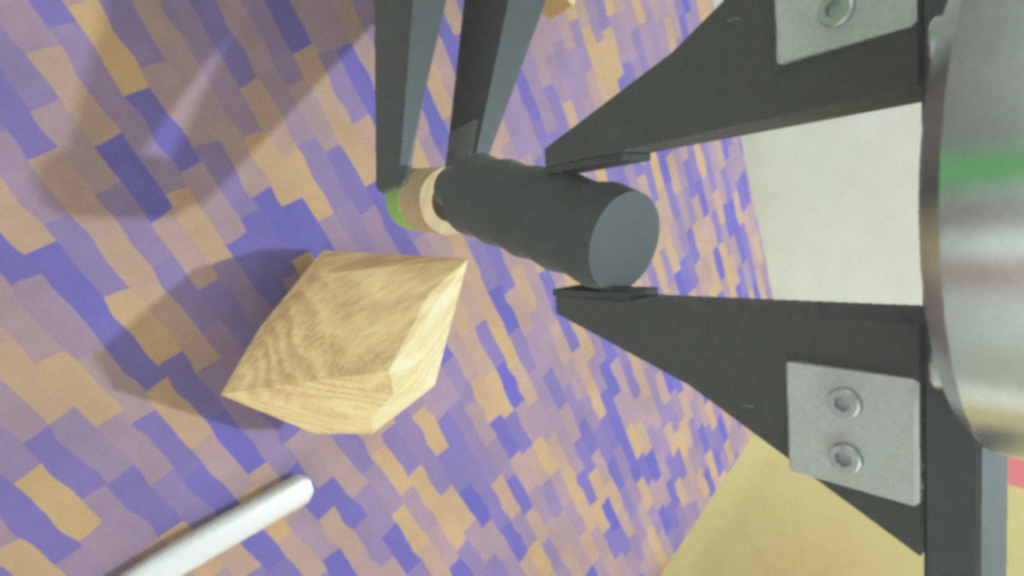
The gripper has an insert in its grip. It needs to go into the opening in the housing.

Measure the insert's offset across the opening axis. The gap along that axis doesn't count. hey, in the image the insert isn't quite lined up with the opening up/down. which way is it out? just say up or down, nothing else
up

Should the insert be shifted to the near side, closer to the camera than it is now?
No

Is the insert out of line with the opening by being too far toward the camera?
Yes

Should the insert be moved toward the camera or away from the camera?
away from the camera

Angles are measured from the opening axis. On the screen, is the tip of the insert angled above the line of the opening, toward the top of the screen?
Yes

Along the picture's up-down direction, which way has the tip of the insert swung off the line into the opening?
Upward
